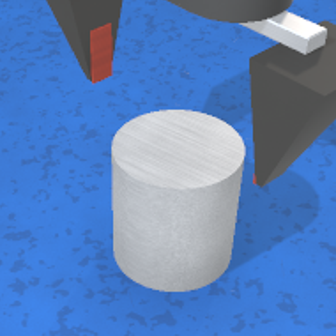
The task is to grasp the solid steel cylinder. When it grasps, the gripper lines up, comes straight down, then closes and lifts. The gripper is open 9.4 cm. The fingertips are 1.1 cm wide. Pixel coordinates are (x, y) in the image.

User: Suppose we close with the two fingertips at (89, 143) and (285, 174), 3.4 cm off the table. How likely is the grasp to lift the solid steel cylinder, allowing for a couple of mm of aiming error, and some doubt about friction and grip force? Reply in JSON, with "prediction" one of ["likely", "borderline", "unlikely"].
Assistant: {"prediction": "unlikely"}
